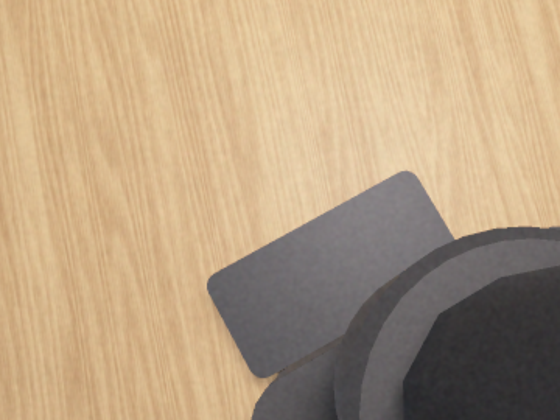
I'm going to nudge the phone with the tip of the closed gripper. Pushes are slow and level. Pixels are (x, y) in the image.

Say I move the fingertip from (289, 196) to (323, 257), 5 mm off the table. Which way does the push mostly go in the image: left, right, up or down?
down

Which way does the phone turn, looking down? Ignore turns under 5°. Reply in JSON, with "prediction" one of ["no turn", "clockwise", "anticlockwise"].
{"prediction": "no turn"}
